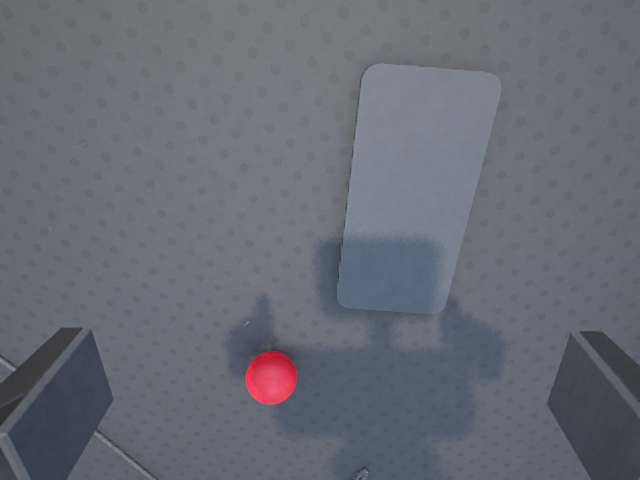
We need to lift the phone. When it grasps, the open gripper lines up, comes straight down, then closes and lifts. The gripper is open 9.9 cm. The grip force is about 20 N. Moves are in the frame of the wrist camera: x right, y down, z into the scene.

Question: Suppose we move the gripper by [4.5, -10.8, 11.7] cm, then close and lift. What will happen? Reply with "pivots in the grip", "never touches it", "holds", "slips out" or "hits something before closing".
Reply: holds
